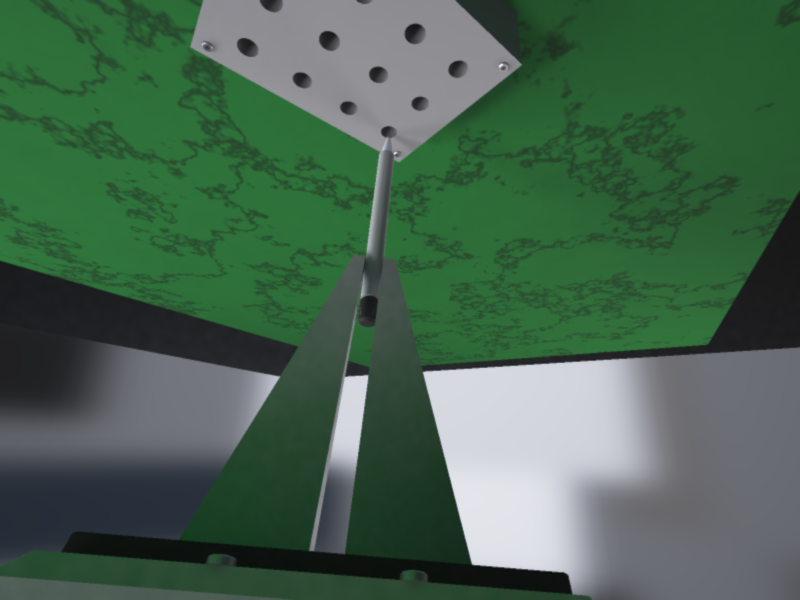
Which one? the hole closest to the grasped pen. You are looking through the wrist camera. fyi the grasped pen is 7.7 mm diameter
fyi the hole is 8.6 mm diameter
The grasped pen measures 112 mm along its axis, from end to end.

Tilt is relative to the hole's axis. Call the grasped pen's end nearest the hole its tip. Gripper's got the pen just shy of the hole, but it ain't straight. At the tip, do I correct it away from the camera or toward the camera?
Toward
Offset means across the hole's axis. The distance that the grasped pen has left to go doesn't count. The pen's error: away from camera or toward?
Away from the camera.
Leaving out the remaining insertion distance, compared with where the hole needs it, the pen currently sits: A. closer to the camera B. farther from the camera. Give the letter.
B
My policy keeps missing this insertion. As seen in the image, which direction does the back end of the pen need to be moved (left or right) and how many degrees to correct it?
Right, 3 degrees
